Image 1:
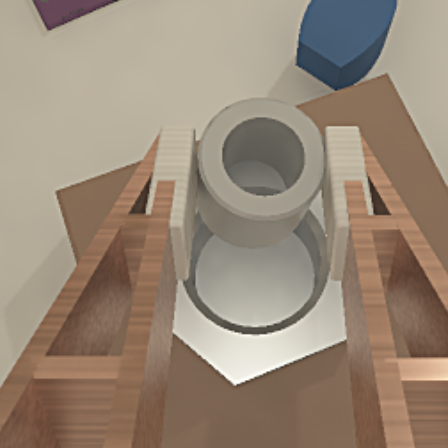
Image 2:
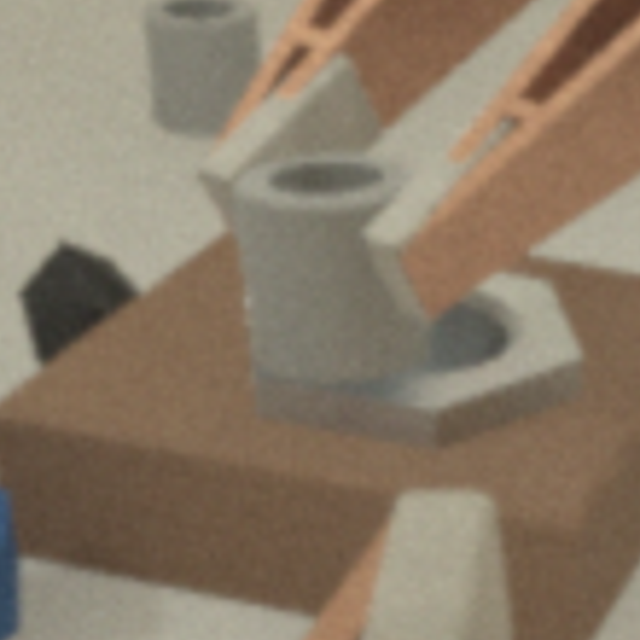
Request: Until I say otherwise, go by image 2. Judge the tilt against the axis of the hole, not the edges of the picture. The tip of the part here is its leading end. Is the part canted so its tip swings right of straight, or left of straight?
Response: Right
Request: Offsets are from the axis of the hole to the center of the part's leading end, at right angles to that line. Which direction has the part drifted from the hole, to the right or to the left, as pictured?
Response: It has drifted to the left.
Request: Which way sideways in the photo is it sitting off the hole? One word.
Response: left
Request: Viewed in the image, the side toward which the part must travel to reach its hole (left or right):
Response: Right
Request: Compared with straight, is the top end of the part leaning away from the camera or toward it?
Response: Away
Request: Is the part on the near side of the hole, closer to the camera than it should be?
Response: Yes
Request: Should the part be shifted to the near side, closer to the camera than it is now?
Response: No
